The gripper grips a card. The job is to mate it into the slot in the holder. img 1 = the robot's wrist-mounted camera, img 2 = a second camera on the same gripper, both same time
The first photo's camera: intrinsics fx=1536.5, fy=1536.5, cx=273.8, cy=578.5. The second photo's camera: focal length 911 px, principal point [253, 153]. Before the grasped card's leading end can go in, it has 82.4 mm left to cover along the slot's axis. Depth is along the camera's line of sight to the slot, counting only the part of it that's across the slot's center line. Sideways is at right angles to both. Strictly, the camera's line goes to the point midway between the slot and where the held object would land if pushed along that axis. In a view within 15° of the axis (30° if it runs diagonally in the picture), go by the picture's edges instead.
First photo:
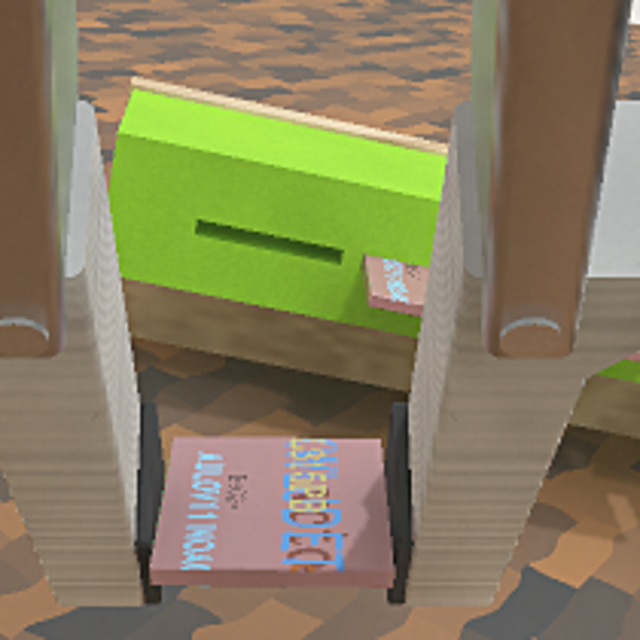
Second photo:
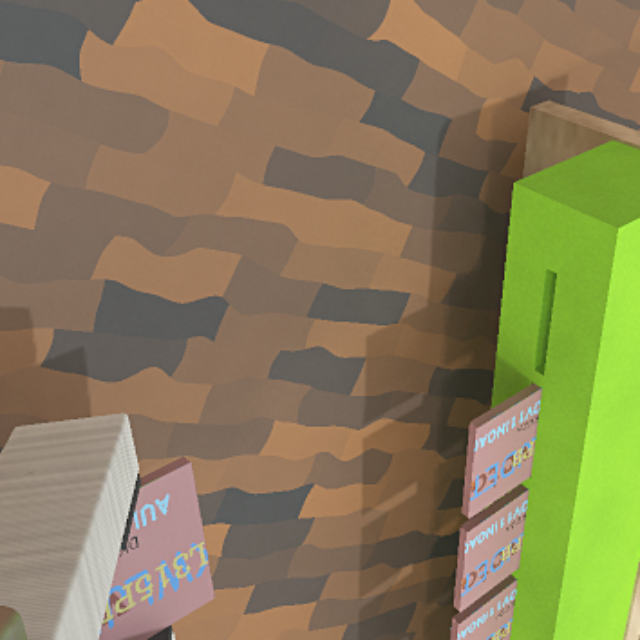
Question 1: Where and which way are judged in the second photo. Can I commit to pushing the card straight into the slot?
No. Turn the card 12° clockwise, as seen from its tail end. Shift the card 1.3 mm toward the top of the picture. Then push it straight in.
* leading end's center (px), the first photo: [277, 445]
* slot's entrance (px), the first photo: [269, 242]
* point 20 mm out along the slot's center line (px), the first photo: [269, 281]
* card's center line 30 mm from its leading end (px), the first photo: [272, 568]
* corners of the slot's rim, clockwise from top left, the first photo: [197, 219], [344, 250], [340, 265], [194, 234]
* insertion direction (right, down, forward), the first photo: [0.00, -0.49, 0.87]
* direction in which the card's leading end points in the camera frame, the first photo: [0.02, -0.48, 0.88]
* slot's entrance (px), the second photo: [544, 323]
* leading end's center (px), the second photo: [200, 527]
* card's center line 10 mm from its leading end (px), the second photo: [142, 559]
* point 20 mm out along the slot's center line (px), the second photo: [476, 361]
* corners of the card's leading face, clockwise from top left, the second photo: [184, 455], [191, 461], [215, 597], [208, 590]
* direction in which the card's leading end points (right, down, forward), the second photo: [0.81, -0.25, 0.53]
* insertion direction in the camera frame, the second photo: [0.81, -0.27, 0.52]
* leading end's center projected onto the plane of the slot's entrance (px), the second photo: [547, 329]
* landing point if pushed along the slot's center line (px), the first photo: [276, 238]
